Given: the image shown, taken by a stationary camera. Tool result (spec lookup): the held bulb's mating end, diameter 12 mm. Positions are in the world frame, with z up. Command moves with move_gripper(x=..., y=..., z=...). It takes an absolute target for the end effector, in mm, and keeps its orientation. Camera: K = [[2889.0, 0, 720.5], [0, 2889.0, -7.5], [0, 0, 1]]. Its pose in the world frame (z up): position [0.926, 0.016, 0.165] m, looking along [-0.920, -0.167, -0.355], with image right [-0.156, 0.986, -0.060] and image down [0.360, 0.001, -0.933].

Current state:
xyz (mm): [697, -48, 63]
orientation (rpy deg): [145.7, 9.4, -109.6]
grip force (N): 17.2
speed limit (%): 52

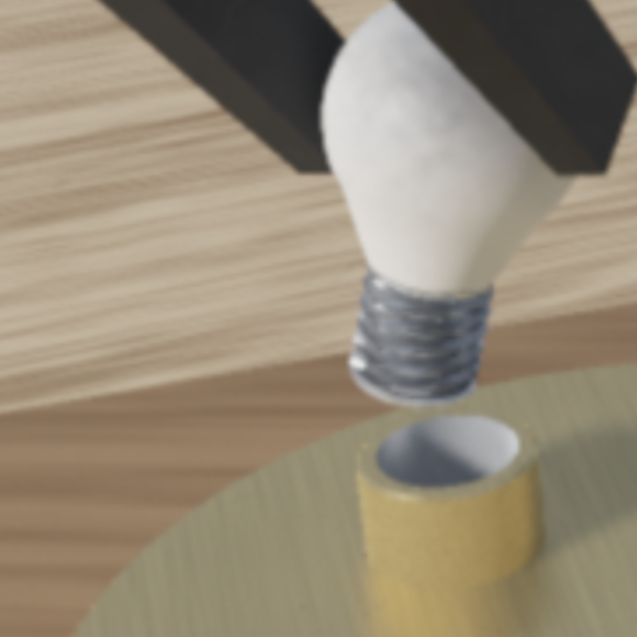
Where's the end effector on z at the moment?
63
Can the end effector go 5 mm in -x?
move_gripper(x=692, y=-48, z=63)
